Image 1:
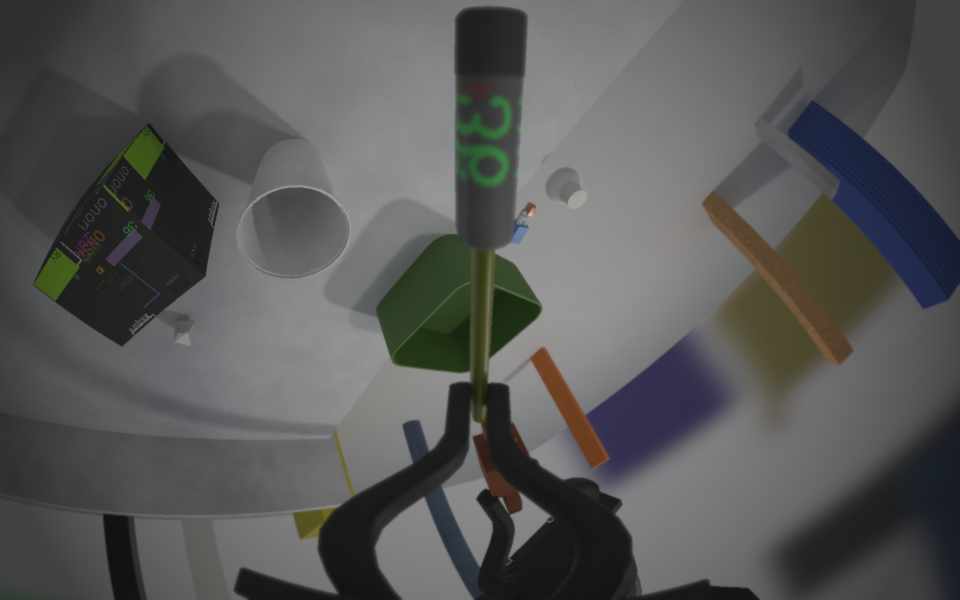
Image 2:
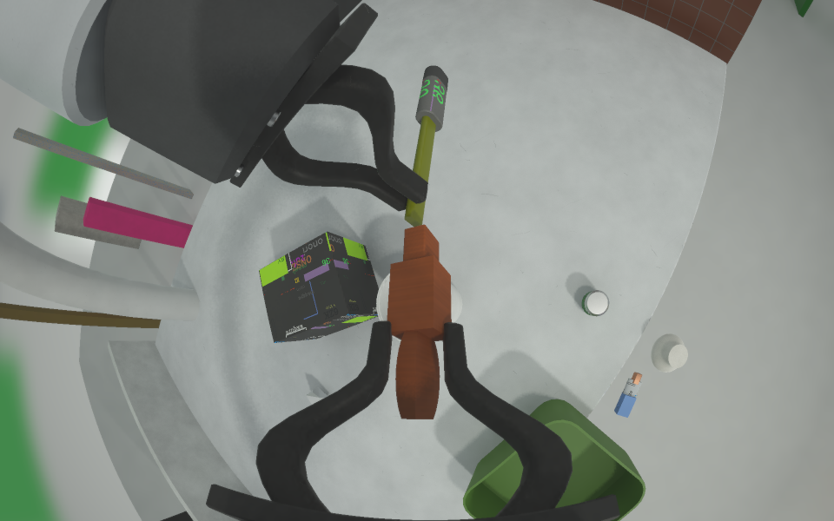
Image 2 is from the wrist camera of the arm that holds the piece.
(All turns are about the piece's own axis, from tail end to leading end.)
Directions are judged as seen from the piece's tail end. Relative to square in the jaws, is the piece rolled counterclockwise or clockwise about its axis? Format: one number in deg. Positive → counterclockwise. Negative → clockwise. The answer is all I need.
25
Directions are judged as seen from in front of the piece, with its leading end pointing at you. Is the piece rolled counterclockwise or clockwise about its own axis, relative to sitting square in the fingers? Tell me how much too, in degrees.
clockwise, 25 deg
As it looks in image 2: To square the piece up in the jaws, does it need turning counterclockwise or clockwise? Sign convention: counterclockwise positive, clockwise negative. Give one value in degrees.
-25
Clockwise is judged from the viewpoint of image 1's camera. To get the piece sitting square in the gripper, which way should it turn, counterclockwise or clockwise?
counterclockwise
